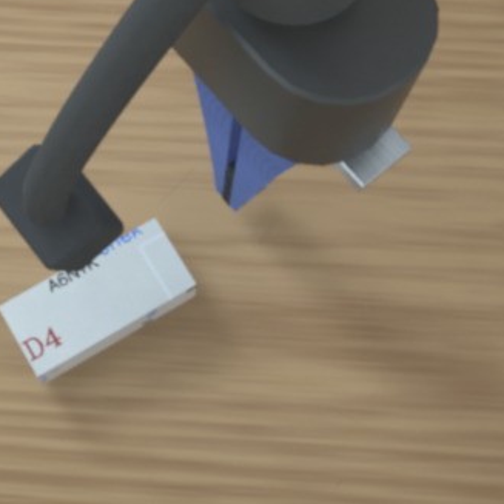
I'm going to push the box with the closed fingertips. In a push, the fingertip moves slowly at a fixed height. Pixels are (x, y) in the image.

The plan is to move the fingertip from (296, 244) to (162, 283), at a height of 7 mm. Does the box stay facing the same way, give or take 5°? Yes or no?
Yes
